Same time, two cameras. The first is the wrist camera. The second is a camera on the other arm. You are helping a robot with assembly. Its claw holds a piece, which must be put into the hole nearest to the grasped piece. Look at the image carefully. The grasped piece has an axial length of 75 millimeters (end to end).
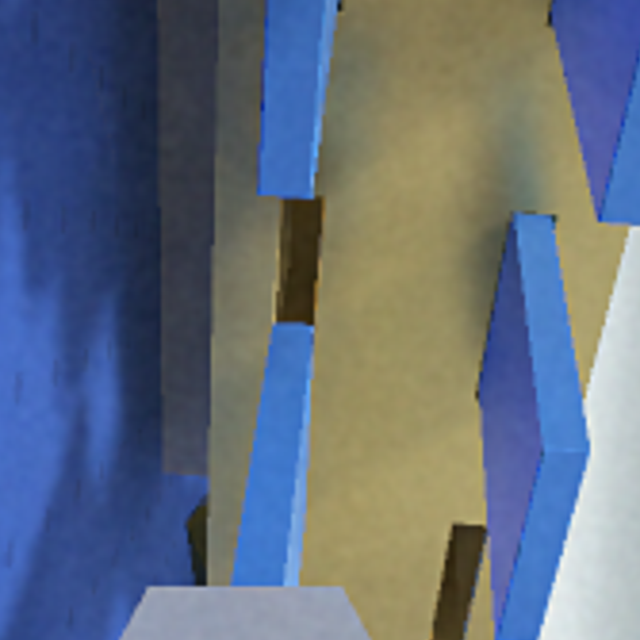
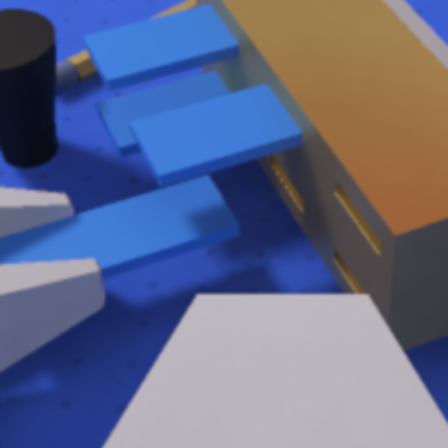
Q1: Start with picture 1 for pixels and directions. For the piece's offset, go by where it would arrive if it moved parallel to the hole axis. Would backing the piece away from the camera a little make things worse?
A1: Yes
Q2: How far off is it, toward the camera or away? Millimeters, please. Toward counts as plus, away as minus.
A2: -3.1 mm
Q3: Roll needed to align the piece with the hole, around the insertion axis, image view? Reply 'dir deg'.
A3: cw 2
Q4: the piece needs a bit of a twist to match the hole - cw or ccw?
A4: cw
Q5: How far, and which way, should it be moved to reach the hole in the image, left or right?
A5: 1.3 mm left
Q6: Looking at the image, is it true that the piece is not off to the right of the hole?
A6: No
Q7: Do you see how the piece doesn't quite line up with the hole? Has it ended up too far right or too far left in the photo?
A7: It's ended up too far right.
